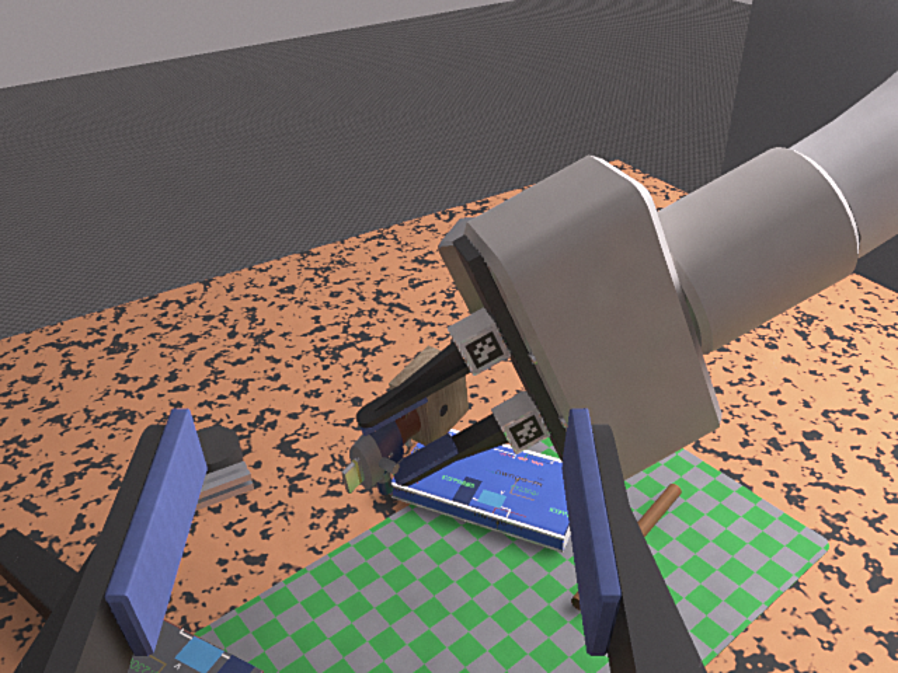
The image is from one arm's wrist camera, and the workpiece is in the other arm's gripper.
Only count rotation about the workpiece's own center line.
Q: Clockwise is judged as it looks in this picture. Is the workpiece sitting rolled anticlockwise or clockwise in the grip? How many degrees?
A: 18.1° clockwise

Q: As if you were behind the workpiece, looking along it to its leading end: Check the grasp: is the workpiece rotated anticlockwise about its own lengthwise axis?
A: yes

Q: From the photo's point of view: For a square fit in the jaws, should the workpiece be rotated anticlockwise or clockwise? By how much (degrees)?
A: 18.1° anticlockwise

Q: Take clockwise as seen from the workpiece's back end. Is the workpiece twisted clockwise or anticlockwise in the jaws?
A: anticlockwise
